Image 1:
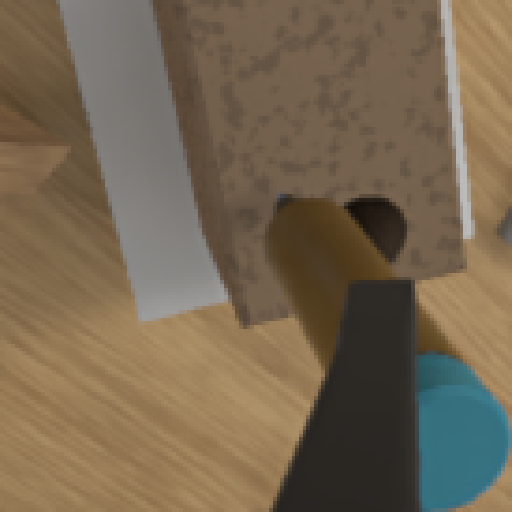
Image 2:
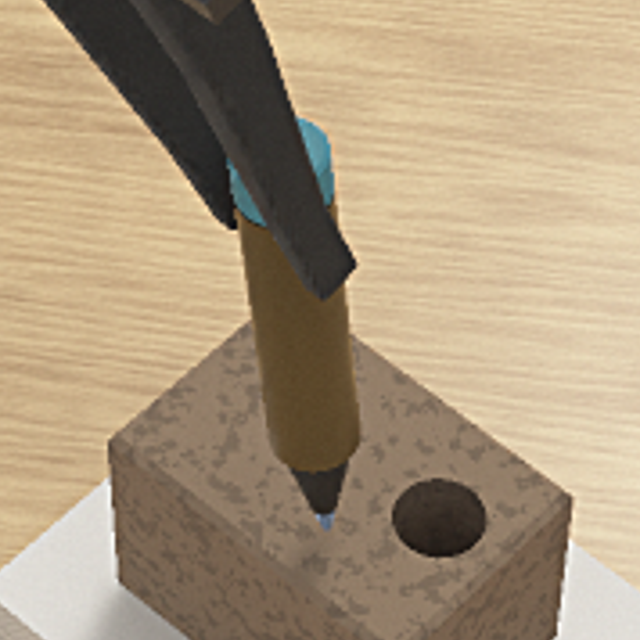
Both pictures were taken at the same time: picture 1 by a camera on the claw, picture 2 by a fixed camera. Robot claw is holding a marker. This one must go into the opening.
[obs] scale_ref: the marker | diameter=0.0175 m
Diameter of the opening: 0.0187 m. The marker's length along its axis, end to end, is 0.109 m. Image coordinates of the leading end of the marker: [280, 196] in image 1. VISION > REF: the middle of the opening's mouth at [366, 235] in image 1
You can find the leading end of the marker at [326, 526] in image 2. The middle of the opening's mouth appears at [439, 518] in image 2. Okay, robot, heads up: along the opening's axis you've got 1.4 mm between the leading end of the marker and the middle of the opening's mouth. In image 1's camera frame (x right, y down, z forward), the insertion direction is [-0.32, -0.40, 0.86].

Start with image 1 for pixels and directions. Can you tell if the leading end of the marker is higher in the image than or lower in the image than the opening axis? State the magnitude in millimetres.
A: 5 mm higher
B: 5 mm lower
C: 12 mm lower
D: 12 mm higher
D

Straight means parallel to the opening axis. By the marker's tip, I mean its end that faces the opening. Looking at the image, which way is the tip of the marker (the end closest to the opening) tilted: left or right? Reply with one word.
right

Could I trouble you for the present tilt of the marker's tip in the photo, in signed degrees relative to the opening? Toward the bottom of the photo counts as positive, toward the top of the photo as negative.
+5°

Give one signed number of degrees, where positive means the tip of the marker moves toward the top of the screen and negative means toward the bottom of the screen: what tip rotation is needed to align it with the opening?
5
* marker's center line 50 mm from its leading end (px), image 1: [336, 282]
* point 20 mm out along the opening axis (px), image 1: [395, 274]
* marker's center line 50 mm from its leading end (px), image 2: [306, 366]
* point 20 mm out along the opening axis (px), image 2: [443, 460]
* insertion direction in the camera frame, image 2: [-0.04, 0.60, 0.80]
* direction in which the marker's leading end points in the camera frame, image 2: [0.05, 0.63, 0.78]
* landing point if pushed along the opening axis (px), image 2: [326, 530]
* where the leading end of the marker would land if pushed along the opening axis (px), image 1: [279, 194]

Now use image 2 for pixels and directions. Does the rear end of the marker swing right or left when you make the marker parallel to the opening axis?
right

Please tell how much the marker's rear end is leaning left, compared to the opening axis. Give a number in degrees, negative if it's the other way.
+5

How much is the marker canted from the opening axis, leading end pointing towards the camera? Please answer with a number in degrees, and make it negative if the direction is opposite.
+2

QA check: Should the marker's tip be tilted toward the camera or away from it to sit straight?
The tip should be tilted 2° away from the camera.
